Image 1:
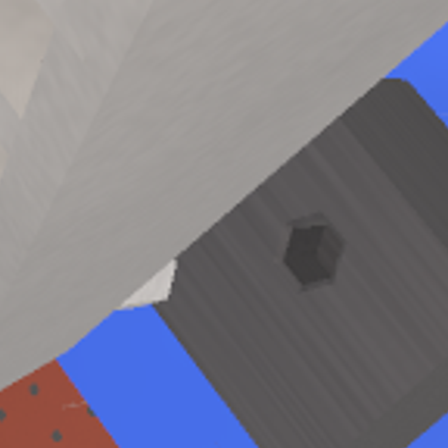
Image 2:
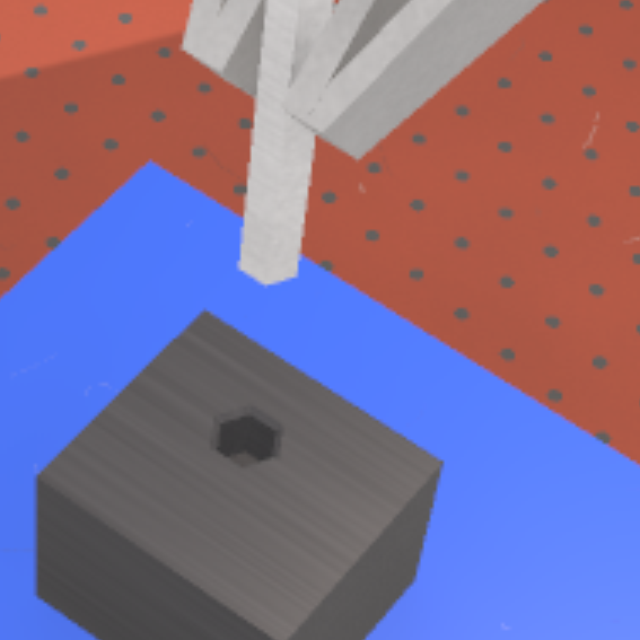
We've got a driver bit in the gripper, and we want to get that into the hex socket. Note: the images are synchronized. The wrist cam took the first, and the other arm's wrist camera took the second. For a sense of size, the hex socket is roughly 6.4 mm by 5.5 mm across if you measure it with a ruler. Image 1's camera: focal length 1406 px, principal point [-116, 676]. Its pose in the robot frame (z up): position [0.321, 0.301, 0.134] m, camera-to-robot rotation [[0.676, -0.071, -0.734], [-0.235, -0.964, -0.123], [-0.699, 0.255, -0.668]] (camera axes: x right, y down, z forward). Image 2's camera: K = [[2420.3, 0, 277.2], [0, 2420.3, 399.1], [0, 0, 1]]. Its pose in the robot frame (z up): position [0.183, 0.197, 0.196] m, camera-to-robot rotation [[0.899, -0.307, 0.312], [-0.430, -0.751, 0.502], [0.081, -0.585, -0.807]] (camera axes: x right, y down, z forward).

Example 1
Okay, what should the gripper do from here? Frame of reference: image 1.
It's lined up and straight, so slide it straight in.
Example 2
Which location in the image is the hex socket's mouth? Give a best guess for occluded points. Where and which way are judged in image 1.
[308, 252]
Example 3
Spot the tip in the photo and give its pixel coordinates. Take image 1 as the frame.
[149, 271]
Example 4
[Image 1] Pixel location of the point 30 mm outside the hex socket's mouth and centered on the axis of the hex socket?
[127, 273]
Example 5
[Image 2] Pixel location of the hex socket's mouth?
[246, 436]
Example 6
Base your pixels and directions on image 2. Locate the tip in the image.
[269, 262]
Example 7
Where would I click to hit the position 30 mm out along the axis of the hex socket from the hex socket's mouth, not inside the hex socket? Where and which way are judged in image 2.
[270, 239]
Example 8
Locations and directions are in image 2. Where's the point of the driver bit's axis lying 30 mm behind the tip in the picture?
[298, 20]
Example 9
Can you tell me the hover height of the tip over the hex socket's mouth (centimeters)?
2.70 cm
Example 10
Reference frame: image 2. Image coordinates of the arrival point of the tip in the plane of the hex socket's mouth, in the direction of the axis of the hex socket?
[247, 437]
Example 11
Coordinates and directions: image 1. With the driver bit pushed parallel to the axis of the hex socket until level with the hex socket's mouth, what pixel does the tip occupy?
[309, 253]
